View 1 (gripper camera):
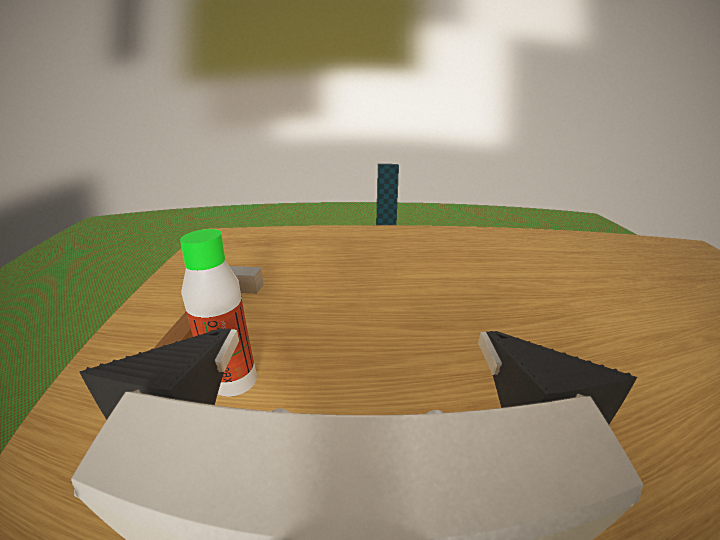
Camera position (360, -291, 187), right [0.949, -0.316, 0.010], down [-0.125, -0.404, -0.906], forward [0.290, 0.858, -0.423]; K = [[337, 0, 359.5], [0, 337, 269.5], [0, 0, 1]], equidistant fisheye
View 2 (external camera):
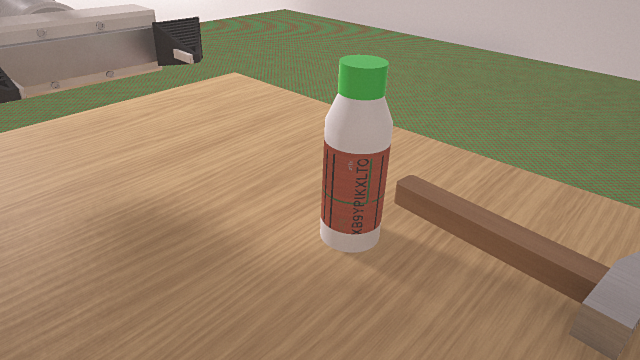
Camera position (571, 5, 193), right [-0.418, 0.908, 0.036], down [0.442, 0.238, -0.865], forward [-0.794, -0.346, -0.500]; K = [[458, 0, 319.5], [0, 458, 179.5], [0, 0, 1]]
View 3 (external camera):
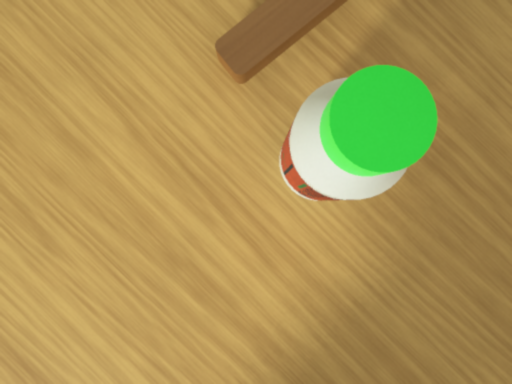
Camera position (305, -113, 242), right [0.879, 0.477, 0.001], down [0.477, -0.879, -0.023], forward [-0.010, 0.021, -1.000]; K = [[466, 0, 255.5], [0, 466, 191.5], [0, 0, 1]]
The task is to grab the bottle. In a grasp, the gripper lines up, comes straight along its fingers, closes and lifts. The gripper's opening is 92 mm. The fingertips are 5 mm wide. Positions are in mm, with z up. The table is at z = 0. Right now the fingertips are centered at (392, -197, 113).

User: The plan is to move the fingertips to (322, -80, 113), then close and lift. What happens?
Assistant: It's held firmly, and lifts cleanly.

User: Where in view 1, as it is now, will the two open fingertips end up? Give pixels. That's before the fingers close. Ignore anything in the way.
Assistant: (145, 250) and (267, 249)
